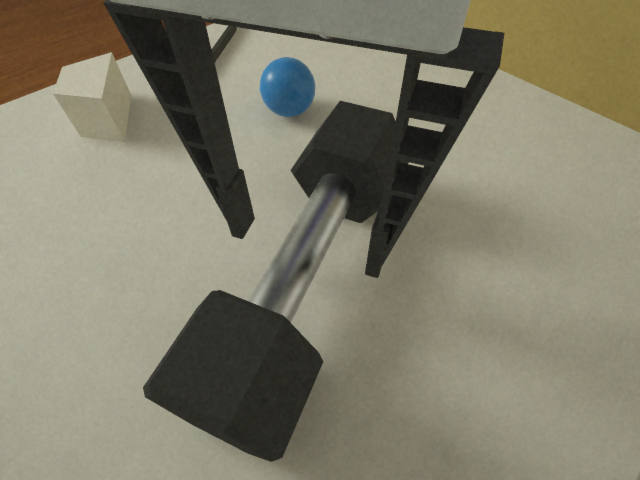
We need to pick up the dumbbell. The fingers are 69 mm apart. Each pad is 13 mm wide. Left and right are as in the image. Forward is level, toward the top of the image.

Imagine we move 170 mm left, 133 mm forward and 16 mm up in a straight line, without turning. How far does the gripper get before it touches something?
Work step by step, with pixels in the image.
Path of the gripper's tip: [306, 245] to [74, 83]
Height above the table: 33 mm to 49 mm
After 27 mm, a finger hits the dumbbell at [332, 224].
Answer: About 27 mm
